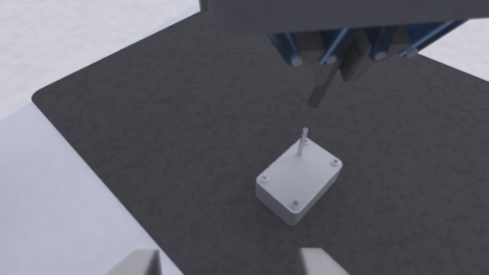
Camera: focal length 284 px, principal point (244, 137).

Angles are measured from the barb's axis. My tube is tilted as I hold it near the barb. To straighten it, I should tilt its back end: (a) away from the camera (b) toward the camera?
a

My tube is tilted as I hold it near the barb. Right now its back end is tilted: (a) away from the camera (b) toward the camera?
b

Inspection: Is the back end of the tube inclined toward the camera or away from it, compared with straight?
The back end is inclined 14° toward the camera.

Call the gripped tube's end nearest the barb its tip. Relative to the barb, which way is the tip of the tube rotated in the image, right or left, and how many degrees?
Left, 7 degrees

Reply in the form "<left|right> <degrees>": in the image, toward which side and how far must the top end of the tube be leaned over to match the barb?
left 7

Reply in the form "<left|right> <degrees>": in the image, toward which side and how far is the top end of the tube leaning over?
right 7

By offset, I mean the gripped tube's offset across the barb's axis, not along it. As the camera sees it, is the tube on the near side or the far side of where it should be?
the far side

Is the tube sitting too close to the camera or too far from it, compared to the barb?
Too far
